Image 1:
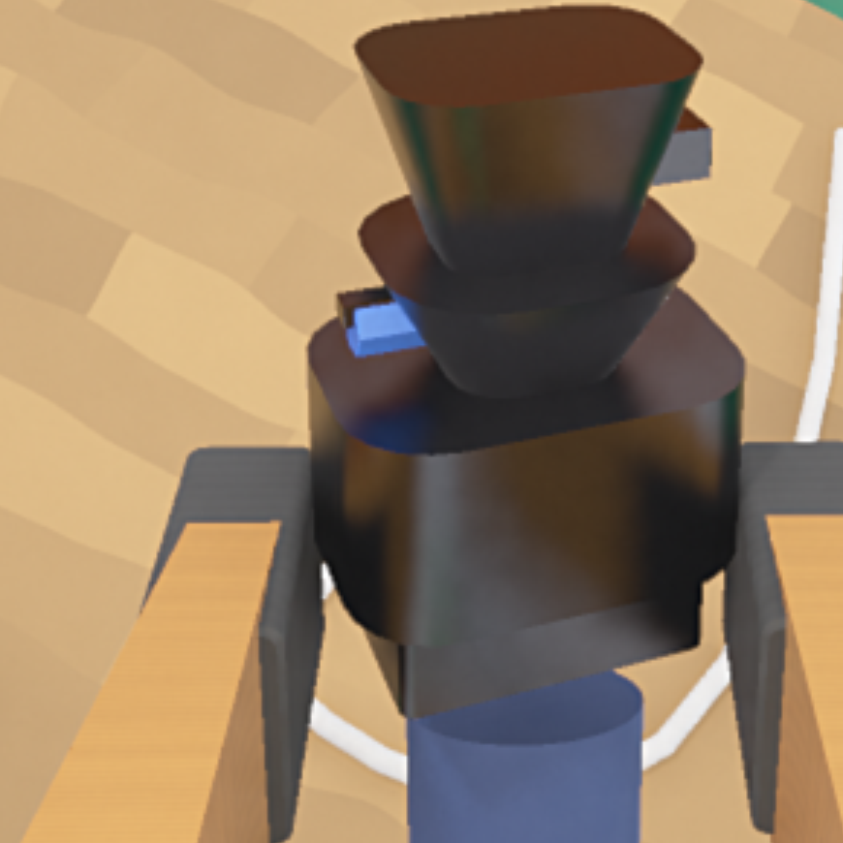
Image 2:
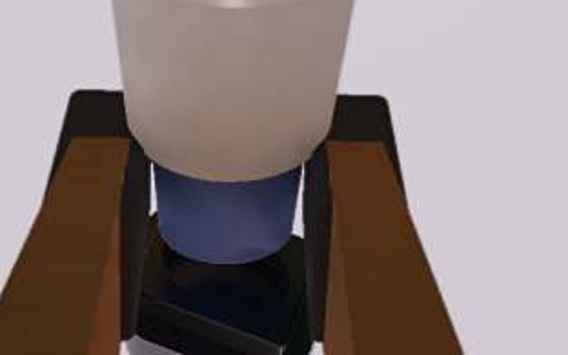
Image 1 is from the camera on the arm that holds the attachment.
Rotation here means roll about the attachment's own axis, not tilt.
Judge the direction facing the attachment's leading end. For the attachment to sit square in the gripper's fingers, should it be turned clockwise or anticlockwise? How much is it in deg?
Anticlockwise, 19°
